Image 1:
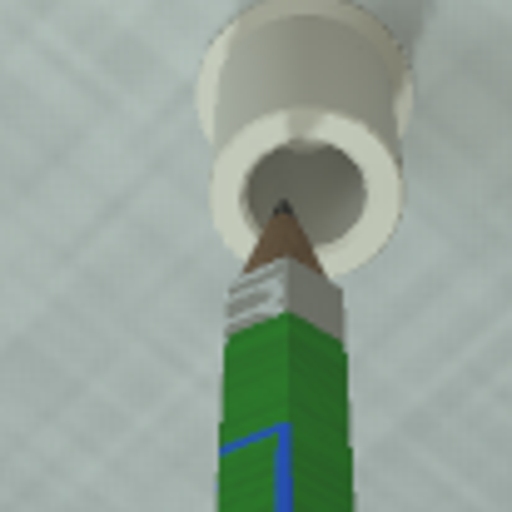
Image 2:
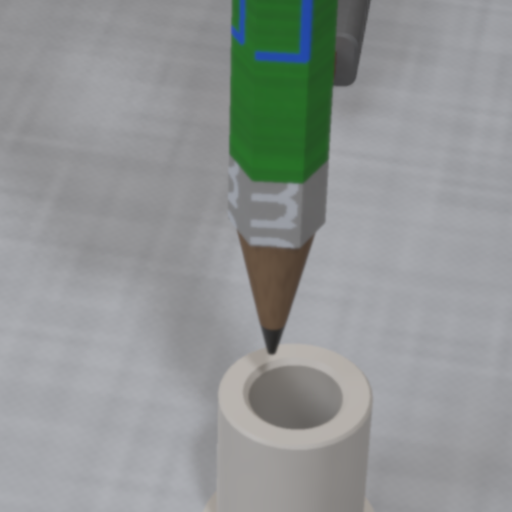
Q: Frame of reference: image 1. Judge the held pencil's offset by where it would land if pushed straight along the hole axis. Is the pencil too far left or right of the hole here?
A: left
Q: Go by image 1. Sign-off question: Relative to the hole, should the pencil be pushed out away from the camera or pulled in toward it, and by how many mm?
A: Out away from the camera, 2 mm
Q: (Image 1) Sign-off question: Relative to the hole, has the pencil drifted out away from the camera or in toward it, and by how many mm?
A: In toward the camera, 2 mm
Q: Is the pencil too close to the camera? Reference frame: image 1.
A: Yes.
